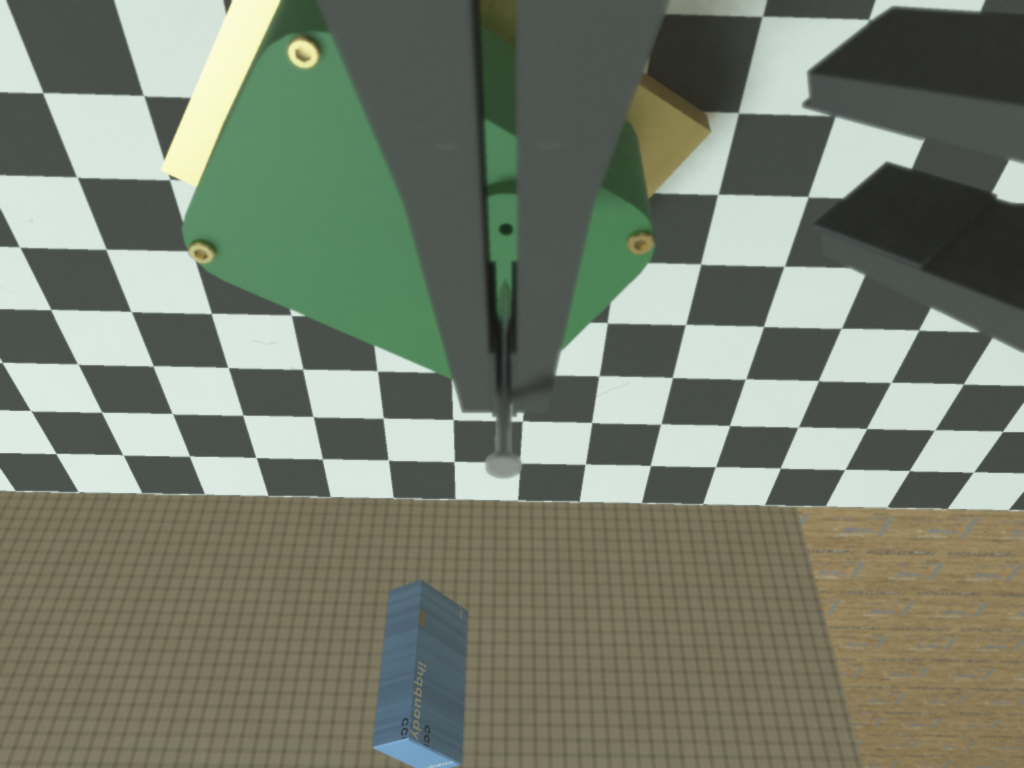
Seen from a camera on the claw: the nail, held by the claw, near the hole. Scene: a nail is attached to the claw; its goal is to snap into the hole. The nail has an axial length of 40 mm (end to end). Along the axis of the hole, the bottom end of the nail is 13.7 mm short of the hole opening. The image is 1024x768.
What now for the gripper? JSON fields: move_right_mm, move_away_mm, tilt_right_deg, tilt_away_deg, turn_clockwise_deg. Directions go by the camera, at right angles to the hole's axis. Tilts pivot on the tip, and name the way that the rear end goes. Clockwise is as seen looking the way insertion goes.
{"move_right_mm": 0.0, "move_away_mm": -0.1, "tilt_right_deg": 0, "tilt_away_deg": 0, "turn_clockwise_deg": 0}

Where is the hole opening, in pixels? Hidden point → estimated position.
(506,229)

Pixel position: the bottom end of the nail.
(505,279)

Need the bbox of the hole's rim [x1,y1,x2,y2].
[498, 223, 513, 235]

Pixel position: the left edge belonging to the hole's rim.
(498,229)

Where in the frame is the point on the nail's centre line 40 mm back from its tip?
(503,466)

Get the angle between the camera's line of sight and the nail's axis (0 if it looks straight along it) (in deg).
41°

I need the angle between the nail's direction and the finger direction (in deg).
80°

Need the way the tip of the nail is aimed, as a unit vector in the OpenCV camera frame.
[0.00, -0.74, 0.67]

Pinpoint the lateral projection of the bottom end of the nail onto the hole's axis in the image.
(505,279)

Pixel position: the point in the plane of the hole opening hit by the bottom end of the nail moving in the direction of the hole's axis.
(505,229)
